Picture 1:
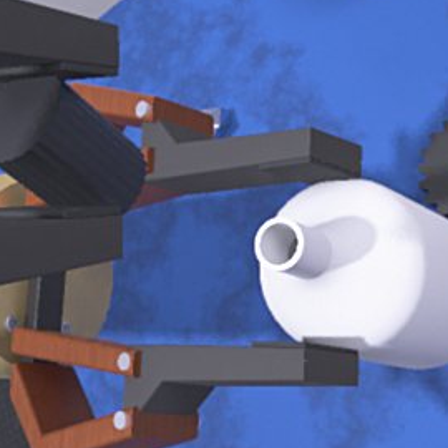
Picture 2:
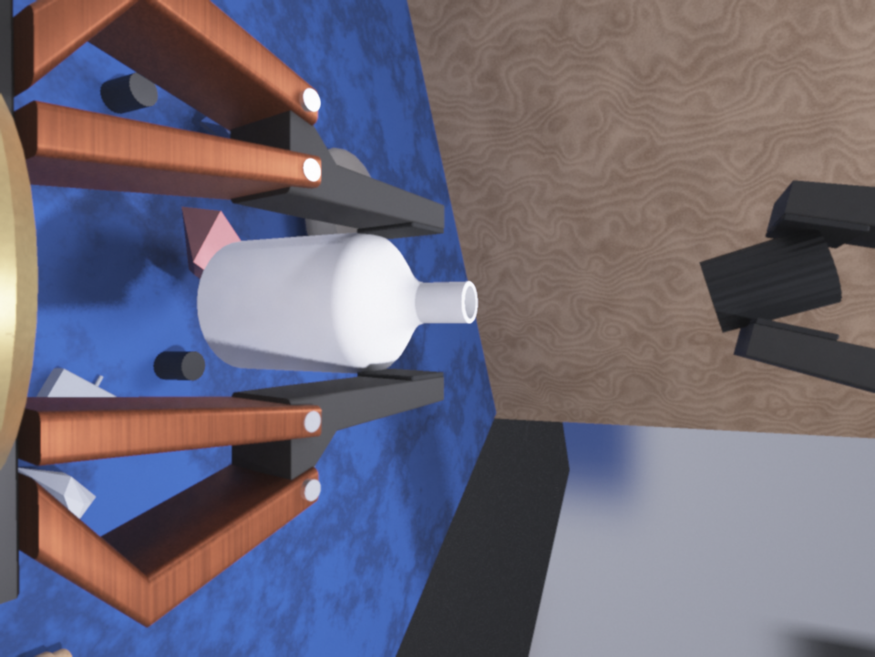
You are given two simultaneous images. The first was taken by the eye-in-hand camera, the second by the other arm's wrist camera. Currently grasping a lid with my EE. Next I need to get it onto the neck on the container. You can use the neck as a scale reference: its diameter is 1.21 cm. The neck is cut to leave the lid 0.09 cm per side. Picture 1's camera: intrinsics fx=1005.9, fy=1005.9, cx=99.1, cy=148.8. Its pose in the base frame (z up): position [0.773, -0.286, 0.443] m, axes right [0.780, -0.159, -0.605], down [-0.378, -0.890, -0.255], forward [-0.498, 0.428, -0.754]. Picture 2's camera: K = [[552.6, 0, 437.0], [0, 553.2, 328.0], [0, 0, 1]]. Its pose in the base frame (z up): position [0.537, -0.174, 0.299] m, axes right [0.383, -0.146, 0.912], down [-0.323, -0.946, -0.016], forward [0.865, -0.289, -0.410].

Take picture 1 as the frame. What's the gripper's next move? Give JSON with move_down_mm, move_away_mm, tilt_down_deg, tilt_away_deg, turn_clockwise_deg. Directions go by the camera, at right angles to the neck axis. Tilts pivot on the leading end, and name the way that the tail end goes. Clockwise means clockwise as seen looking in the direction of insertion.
{"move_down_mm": 0.0, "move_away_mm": -1.5, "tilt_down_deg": 15, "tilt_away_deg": -8, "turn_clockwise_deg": 0}
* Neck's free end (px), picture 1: (278, 243)
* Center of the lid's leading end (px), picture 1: (105, 184)
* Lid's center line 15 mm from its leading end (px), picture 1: (53, 142)
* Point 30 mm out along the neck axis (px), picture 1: (208, 220)
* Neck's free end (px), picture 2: (470, 302)
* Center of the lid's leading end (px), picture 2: (710, 297)
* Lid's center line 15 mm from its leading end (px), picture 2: (780, 277)
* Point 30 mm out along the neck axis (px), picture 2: (574, 301)
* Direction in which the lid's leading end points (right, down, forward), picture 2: [-0.86, 0.28, 0.43]
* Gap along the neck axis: 63.0 mm
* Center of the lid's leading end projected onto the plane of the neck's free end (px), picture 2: (468, 300)
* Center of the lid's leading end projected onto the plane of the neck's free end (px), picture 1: (272, 241)
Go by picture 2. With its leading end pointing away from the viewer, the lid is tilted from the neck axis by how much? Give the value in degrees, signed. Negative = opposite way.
2
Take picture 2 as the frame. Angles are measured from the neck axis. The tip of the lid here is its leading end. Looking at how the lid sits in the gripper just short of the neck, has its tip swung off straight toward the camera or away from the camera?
Its tip has swung 2° away from the camera.
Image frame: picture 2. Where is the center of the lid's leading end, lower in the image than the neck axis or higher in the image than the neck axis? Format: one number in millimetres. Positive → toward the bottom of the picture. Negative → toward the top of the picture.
-0.5
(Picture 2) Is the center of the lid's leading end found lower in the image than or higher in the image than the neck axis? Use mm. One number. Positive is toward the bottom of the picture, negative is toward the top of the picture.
-0.5
